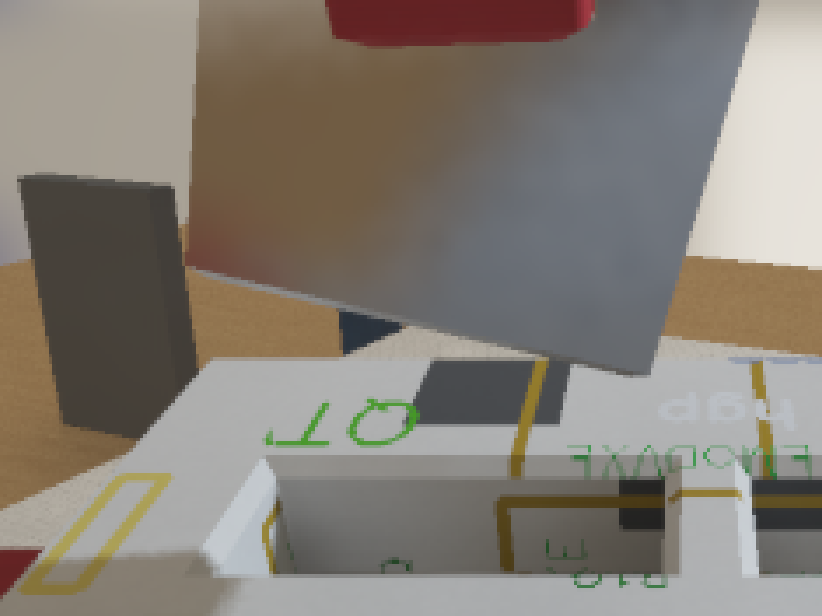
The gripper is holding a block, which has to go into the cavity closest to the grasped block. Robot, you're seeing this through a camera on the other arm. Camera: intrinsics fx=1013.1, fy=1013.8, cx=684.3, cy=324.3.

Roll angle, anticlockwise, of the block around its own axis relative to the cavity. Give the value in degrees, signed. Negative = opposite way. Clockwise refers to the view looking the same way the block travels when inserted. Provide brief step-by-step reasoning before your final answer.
Across its leading end, its midline runs from (233, 254) to (633, 349)
Matched to the cavity, that would run from (233, 254) to (633, 349)
So it's rolled about 0°
Answer: 0

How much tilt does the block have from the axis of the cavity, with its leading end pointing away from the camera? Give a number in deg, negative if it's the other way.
5

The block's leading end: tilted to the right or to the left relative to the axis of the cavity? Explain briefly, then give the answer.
Leading end at (437, 303)
10 mm back along its center line: (464, 152)
If it were straight, that would be at (419, 146)
The difference has a component of 44.5 px to the right
At about 17.72 px/mm, that's 44.5 / 17.72 = 2.5 mm
Its back end leans asin(2.5 / 10) = 14° that way, so its leading end points to the left
Answer: Left
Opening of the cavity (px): (453, 510)
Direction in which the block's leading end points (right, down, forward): [-0.26, 0.86, 0.44]
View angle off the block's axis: 62°
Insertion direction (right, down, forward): [0.00, 0.89, 0.45]
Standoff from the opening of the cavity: 15.7 mm
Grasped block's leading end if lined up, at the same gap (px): (428, 303)
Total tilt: 15°
